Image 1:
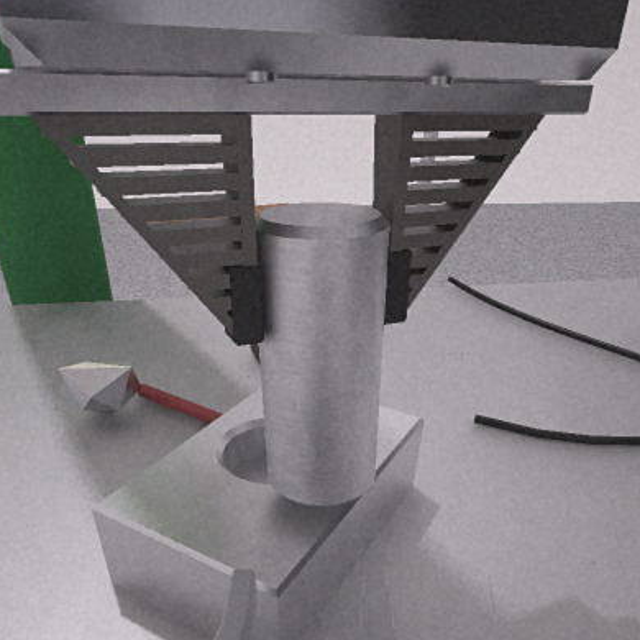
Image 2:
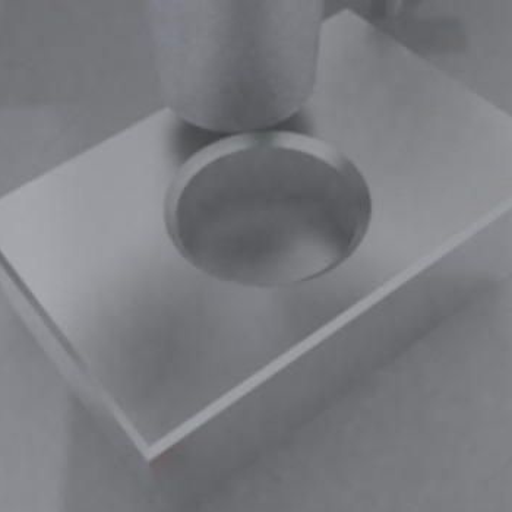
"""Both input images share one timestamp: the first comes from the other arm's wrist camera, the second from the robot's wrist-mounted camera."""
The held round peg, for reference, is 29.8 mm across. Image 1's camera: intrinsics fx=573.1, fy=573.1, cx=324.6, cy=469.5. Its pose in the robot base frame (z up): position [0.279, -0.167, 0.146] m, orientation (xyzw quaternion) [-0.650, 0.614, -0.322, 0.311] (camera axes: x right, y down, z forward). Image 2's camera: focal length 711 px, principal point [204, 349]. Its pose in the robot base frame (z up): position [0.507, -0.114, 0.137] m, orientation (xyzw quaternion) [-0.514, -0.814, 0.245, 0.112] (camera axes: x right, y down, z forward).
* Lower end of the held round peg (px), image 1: [321, 478]
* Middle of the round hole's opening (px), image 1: [274, 448]
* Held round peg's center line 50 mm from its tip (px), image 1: [320, 301]
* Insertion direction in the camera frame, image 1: [-0.04, 0.80, 0.60]
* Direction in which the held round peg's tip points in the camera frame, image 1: [0.00, 0.82, 0.57]
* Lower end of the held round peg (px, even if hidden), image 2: [236, 82]
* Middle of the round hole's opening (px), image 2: [266, 203]
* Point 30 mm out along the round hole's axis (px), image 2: [267, 56]
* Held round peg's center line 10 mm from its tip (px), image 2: [235, 36]
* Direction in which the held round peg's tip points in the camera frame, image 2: [0.05, 0.47, 0.88]
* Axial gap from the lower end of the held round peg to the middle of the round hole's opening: 5 mm
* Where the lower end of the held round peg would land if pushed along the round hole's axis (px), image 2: [237, 105]
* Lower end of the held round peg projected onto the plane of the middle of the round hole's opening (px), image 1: [321, 493]

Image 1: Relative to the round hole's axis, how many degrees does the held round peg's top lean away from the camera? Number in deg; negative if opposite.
+2

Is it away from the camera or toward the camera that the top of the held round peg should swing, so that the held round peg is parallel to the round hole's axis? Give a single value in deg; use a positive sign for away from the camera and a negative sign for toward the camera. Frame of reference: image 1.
-2

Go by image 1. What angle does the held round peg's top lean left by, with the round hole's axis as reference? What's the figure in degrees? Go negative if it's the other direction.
+2

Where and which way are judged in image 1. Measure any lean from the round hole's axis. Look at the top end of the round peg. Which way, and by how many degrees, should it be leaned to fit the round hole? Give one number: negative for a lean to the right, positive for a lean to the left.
-2°

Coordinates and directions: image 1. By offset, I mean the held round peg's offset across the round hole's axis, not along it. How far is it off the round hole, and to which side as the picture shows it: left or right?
14 mm to the right

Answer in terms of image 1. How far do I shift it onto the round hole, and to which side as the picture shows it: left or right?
14 mm to the left

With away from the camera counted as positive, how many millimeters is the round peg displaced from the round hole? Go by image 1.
-22 mm
